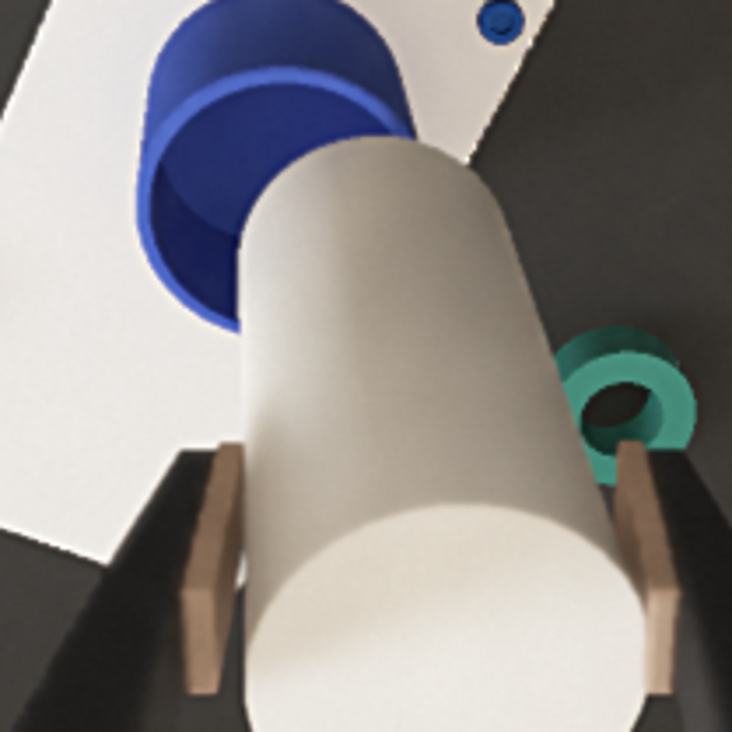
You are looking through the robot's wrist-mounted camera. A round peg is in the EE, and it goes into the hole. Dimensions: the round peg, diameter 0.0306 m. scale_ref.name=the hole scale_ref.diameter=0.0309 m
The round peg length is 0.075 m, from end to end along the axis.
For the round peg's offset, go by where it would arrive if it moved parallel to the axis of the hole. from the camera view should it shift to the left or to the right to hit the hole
to the left
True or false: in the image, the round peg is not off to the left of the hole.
True
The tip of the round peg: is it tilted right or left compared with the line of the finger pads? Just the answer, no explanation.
Left
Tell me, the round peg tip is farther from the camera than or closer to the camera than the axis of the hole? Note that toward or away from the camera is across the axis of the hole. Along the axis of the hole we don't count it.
Farther
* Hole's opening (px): (284, 210)
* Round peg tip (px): (376, 263)
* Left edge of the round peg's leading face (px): (241, 280)
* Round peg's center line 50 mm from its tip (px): (418, 499)
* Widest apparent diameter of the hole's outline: 269 px
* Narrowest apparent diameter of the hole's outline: 246 px
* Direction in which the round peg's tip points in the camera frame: [-0.11, -0.43, 0.89]
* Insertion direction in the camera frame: [-0.11, -0.43, 0.90]
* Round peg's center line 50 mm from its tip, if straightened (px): (418, 498)
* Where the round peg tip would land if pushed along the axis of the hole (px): (371, 235)
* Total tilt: 0 degrees
